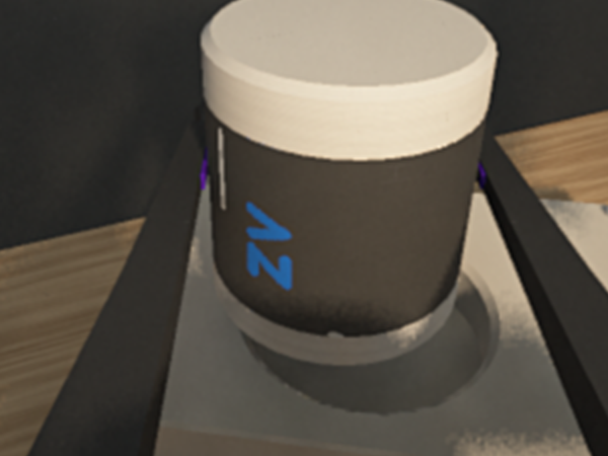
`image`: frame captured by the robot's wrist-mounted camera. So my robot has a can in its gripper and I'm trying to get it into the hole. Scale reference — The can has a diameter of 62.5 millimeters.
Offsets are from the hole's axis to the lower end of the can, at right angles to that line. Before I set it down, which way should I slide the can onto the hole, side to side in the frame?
Right
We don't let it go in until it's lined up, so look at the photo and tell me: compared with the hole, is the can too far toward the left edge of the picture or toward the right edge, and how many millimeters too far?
Toward the left edge, 9 mm
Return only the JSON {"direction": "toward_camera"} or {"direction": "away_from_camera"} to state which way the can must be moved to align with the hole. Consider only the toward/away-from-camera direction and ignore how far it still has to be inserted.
{"direction": "toward_camera"}
